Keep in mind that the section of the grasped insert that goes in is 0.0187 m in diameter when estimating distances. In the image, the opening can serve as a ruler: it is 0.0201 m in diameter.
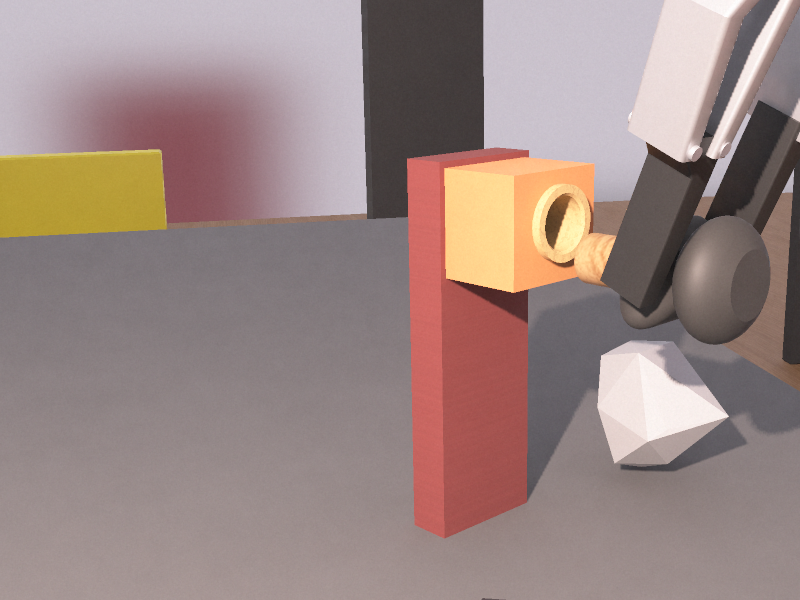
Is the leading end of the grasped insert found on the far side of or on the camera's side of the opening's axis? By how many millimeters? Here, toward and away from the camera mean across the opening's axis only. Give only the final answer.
13.4 mm to the far side
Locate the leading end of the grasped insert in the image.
[589, 257]
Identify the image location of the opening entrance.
[565, 223]
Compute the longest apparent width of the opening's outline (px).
56
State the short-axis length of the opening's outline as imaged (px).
35
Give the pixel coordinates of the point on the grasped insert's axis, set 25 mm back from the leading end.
[646, 267]
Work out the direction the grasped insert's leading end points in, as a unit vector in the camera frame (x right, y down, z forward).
[-0.67, -0.16, 0.73]
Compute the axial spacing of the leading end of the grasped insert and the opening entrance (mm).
2.9
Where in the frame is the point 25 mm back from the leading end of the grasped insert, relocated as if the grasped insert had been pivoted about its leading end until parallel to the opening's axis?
[646, 267]
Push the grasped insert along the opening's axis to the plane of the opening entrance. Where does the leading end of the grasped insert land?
[583, 256]
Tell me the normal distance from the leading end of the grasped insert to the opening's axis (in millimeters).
17.2
